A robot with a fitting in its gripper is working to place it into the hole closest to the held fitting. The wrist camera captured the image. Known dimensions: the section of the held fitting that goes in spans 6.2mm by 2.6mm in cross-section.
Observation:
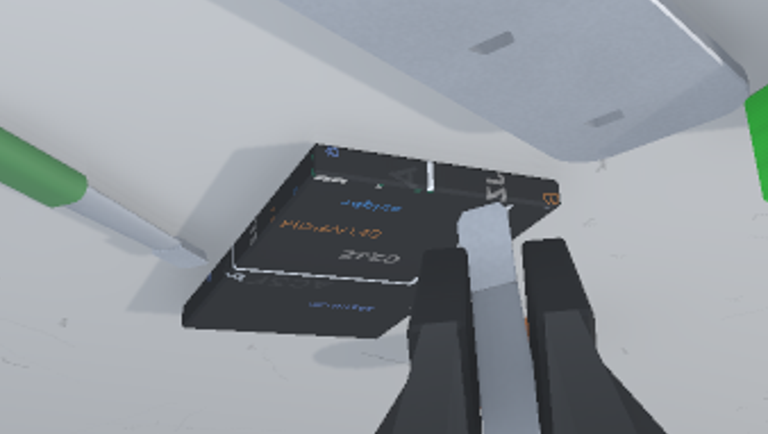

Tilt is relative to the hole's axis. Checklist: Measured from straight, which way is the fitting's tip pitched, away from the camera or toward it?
The tip is pitched 2° away from the camera.

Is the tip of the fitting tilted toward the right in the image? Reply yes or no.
no

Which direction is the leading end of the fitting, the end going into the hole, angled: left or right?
left

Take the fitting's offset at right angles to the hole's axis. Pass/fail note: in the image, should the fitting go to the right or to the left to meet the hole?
To the right

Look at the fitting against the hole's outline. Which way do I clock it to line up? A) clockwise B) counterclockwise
B

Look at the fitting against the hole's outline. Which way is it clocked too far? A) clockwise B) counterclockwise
A
